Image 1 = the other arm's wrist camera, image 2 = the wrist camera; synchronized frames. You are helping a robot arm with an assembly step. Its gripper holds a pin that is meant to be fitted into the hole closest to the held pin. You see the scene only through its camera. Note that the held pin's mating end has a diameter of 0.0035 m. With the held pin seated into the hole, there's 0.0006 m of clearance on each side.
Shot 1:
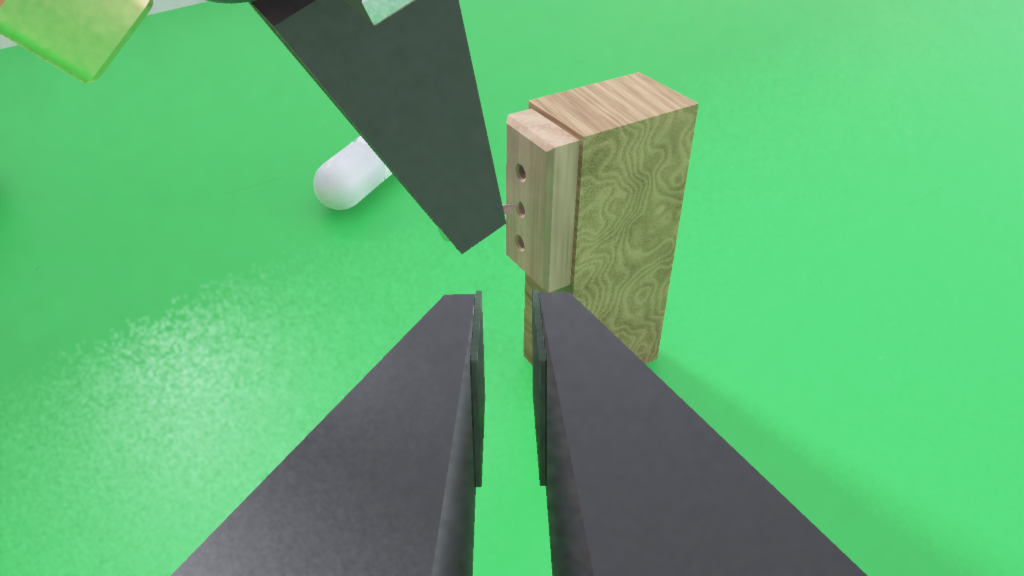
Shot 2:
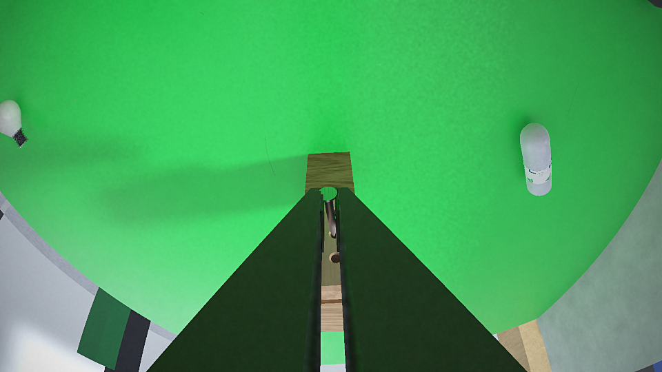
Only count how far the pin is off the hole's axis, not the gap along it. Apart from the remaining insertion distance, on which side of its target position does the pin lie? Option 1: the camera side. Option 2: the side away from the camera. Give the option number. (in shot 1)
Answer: 1
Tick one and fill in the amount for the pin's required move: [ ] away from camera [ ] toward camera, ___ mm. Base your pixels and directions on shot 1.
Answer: Away from camera, 2 mm
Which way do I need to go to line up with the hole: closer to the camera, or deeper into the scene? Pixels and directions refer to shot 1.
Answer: Deeper into the scene.
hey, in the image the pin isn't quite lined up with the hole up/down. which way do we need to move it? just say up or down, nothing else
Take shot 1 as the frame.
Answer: down
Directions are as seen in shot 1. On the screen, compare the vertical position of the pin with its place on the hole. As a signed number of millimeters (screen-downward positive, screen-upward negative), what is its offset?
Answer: -2 mm
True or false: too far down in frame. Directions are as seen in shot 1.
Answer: False
